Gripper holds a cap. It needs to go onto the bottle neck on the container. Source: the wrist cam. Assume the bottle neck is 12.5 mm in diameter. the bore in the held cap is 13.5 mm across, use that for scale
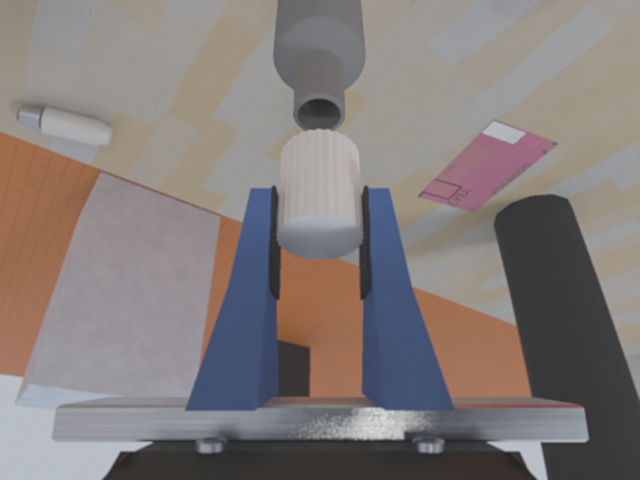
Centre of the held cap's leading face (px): (319, 157)
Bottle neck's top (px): (319, 115)
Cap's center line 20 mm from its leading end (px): (319, 229)
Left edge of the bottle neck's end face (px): (293, 115)
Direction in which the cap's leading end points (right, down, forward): [0.00, -0.85, 0.53]
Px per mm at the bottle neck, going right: 4.2
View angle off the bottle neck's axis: 43°
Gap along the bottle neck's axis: 9.7 mm
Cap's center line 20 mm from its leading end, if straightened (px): (319, 229)
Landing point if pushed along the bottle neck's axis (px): (319, 127)
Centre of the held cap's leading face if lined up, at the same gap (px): (319, 145)

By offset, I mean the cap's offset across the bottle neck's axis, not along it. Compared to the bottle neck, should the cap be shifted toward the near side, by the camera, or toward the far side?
Toward the near side, 4.0 mm.

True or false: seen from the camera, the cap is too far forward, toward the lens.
False
